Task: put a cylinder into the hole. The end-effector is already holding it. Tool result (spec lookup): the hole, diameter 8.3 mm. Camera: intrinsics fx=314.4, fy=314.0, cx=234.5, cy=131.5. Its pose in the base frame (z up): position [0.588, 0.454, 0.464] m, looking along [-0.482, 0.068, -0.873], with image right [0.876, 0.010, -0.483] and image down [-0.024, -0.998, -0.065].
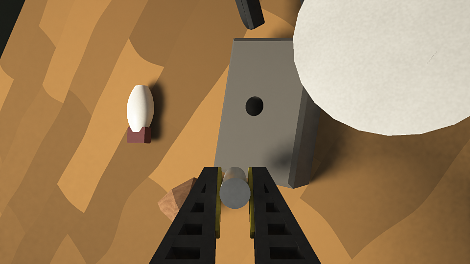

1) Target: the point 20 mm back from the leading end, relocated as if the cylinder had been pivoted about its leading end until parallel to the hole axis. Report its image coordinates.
(204, 181)

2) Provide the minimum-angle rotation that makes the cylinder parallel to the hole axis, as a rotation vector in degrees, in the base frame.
[-2, -29, 0]

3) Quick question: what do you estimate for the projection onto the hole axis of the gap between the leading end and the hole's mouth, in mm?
13.9

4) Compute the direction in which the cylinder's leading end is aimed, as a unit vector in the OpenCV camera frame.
[0.00, 0.03, 1.00]

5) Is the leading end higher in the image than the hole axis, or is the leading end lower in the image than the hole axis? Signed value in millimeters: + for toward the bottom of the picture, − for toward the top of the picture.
+28.6

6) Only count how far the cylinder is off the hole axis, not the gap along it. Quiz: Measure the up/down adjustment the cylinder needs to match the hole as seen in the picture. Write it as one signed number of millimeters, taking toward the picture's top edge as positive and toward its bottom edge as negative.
+28.6 mm

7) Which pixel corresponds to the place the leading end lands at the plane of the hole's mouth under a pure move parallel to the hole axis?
(251, 175)

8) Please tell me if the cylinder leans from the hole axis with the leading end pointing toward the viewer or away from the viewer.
Away

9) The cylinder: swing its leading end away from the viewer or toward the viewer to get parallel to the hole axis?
Toward

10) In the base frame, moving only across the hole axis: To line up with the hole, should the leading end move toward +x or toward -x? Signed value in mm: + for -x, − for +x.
-1.2

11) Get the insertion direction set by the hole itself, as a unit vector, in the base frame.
[0.00, 0.00, -1.00]

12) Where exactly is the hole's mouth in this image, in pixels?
(254, 106)

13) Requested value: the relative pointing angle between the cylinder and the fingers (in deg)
50.1

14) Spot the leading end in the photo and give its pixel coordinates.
(234, 177)

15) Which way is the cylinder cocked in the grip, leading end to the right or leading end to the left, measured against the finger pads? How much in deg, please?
0.0 degrees

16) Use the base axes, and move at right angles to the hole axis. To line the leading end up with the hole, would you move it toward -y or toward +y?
+y

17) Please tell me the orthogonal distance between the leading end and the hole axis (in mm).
28.6
